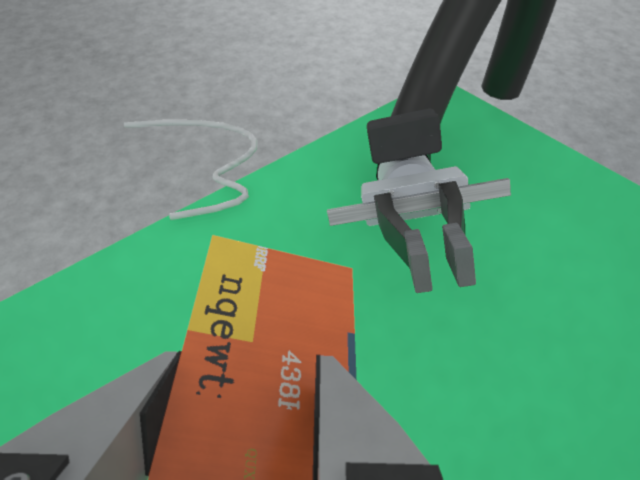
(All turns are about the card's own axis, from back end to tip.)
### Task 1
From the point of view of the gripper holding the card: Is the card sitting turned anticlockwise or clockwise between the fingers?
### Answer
clockwise
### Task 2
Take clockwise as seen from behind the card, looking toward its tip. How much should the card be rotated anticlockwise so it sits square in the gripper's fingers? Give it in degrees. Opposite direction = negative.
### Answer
18
